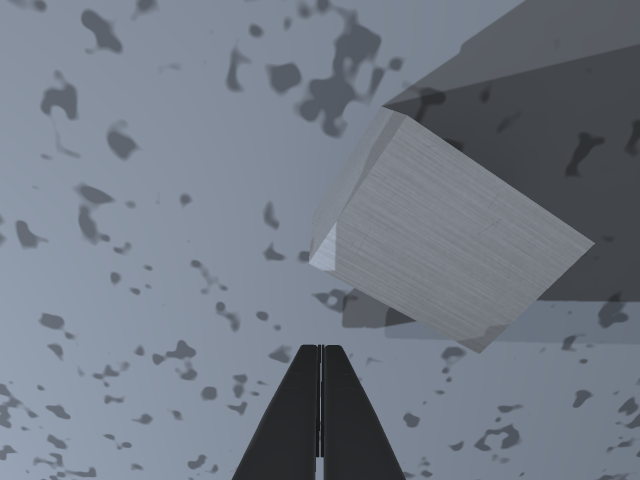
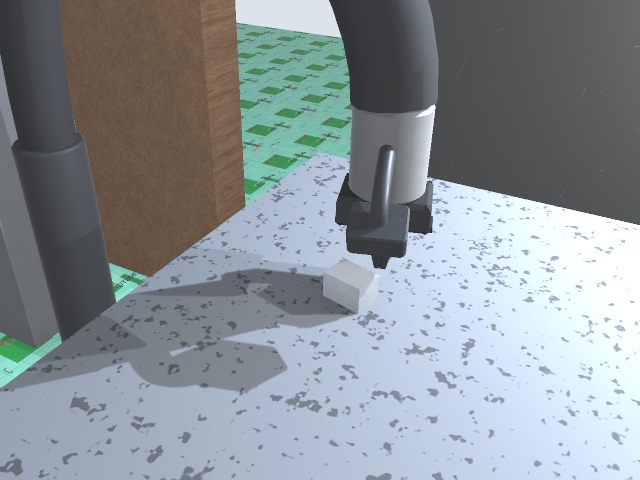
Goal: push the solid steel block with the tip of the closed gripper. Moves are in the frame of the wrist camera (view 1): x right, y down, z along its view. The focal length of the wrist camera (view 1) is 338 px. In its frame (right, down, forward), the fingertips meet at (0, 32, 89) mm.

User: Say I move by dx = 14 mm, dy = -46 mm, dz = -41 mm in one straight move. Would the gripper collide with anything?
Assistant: Yes.

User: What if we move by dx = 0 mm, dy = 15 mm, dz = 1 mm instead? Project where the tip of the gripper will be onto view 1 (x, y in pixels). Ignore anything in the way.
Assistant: (321, 415)

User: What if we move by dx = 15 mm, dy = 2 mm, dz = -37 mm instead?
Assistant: (420, 459)
